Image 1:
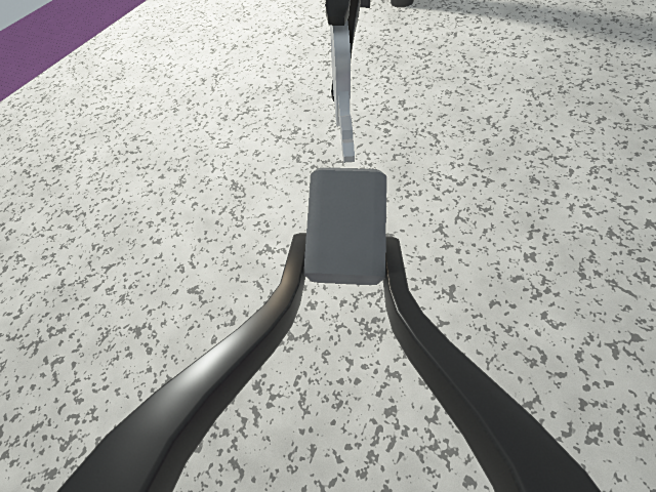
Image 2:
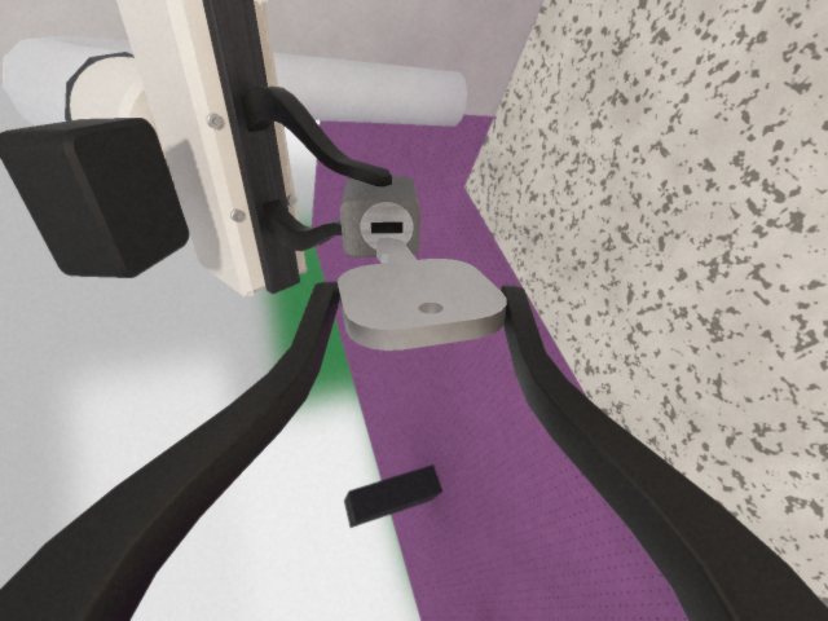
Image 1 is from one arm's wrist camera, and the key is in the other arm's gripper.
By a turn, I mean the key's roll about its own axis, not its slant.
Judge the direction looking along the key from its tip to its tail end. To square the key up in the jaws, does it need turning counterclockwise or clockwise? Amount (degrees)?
1° counterclockwise

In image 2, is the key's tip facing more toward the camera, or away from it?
Away

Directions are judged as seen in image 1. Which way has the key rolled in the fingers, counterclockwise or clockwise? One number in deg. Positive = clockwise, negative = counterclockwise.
1
